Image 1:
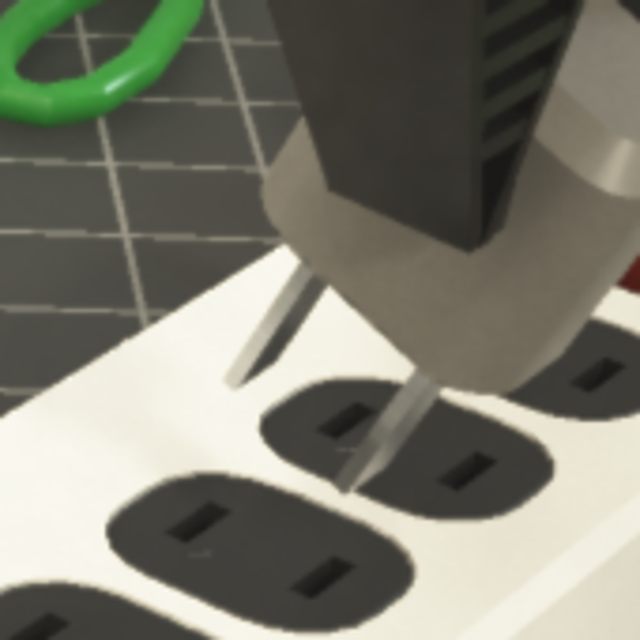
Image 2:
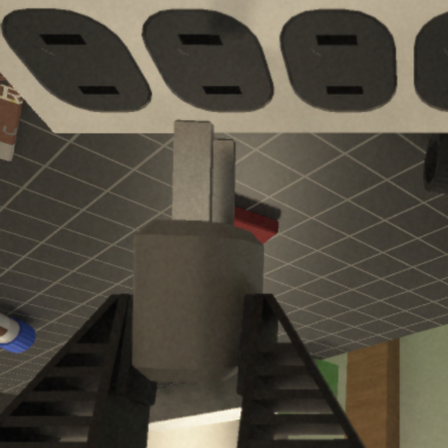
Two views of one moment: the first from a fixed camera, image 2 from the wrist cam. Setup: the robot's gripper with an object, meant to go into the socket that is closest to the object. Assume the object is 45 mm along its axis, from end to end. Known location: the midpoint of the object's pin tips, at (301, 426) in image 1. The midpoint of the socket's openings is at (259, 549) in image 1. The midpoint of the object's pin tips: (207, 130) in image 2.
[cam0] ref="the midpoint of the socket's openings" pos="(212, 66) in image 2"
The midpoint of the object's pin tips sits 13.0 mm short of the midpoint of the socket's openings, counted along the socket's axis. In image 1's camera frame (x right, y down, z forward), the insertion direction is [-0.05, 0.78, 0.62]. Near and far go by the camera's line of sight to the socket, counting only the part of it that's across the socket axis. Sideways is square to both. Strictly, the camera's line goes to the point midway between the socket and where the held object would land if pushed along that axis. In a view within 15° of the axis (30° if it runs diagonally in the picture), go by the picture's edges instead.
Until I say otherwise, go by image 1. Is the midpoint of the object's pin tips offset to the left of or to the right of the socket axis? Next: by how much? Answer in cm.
Right, 0.18 cm
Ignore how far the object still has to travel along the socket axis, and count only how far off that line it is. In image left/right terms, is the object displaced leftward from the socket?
No
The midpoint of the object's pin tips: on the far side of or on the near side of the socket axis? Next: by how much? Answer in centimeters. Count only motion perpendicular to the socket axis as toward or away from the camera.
Near side, 0.10 cm
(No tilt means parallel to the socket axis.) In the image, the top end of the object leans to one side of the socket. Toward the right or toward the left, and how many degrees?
Toward the right, 19.5°
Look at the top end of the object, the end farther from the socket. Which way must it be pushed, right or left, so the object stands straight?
Left
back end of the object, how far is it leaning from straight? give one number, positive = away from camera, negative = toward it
-13.8°
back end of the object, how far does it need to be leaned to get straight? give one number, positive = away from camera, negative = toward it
+13.8°
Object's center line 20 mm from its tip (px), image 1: (416, 262)
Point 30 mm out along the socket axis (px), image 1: (310, 231)
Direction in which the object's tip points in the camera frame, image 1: [-0.33, 0.53, 0.78]
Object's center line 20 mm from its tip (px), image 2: (204, 240)
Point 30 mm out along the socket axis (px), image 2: (191, 205)
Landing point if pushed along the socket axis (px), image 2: (215, 74)
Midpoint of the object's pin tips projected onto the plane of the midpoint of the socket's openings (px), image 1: (280, 558)
